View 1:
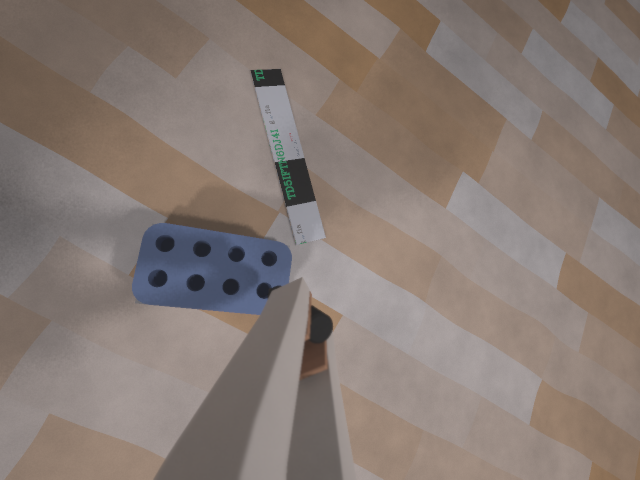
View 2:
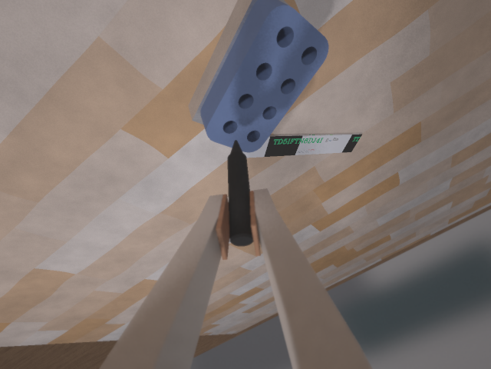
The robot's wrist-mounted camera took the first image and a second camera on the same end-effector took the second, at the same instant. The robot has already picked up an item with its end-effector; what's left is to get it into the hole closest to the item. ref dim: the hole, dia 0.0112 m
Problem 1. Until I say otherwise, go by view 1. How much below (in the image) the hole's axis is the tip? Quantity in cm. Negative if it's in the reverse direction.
-0.1
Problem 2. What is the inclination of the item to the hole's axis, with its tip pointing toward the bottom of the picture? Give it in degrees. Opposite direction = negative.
-11
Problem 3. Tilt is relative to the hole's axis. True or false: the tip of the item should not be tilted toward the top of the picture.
True
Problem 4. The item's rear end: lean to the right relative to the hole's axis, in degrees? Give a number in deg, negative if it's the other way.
8
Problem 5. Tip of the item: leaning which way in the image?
Left
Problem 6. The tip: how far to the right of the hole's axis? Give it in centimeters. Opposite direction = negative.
0.1
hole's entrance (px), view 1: (264, 290)
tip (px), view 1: (269, 289)
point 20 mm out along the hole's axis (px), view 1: (268, 291)
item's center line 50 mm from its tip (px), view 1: (297, 310)
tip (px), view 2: (235, 141)
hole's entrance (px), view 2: (230, 127)
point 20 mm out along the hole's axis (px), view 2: (237, 143)
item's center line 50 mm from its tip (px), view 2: (239, 197)
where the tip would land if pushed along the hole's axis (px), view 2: (230, 129)
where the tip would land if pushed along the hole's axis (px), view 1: (266, 289)
